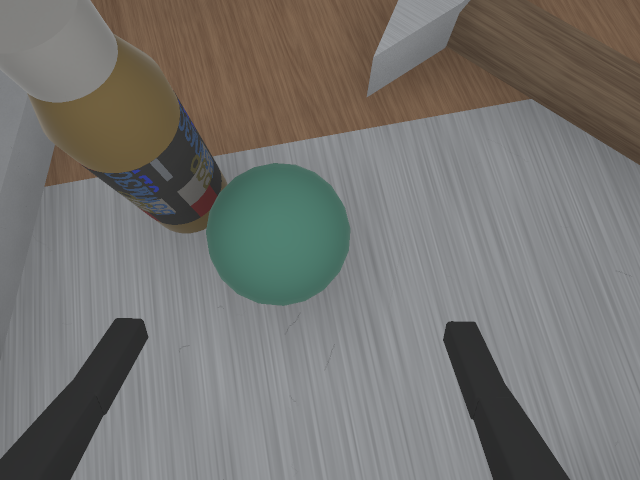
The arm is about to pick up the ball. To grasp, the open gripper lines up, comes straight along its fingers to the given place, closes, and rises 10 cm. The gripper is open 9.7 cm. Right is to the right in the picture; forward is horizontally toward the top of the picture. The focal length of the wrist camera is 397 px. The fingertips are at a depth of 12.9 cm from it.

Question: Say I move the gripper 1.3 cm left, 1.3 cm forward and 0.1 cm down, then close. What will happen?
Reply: The fingers miss it, and close on air.

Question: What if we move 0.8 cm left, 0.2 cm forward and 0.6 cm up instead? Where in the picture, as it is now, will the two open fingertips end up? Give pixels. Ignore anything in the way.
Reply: (113, 320) and (423, 323)

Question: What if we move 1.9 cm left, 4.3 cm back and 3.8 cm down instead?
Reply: (128, 443) and (376, 447)

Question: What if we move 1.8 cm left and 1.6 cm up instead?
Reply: (60, 325) and (397, 328)

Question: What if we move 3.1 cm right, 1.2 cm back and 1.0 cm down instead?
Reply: (244, 365) and (529, 368)

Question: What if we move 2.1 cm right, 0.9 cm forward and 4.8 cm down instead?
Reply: (241, 313) and (458, 315)

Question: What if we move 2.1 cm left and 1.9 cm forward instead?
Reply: (91, 270) and (376, 273)
